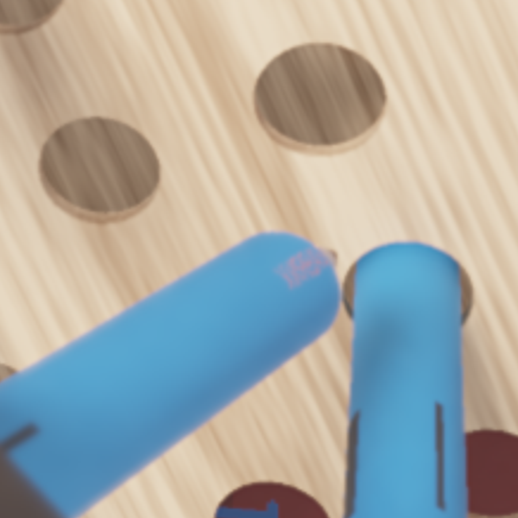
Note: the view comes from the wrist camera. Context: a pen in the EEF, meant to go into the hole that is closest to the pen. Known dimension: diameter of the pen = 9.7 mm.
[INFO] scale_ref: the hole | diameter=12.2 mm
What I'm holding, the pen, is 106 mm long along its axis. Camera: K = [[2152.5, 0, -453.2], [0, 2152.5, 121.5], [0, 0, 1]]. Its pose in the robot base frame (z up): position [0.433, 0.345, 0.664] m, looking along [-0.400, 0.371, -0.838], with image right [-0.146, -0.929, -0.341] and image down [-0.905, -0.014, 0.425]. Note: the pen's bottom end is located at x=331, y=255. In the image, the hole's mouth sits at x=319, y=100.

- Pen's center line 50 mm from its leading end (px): x=91, y=414
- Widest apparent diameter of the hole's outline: 134 px
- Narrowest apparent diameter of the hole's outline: 114 px
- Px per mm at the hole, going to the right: 11.0
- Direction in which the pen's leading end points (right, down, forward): [0.61, -0.17, 0.78]
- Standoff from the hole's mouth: 27.8 mm
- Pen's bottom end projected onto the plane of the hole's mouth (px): x=341, y=117
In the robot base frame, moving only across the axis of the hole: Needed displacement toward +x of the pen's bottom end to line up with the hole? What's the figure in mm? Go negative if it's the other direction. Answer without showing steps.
1.8
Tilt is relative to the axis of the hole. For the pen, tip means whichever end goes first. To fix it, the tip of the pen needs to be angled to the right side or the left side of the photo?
It needs to be angled to the left side.
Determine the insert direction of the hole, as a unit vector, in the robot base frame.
[0.00, 0.00, -1.00]
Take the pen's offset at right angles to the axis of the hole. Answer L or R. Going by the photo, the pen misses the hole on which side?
R
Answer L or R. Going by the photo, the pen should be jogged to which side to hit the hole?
L
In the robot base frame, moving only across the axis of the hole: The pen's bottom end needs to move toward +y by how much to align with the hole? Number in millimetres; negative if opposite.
2.1
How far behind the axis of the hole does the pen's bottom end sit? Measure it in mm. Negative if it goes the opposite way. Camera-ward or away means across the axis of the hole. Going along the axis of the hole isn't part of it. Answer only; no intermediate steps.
1.7
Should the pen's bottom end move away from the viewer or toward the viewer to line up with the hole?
Toward
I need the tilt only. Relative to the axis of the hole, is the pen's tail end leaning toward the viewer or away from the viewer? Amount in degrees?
Toward, 14°
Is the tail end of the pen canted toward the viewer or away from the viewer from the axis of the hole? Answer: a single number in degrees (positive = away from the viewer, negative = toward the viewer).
-14
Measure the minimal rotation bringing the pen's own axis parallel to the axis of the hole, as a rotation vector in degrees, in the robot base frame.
[16, -15, 0]
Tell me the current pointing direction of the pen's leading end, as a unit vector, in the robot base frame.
[-0.25, -0.27, -0.93]
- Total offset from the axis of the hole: 2.8 mm
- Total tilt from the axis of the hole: 22°
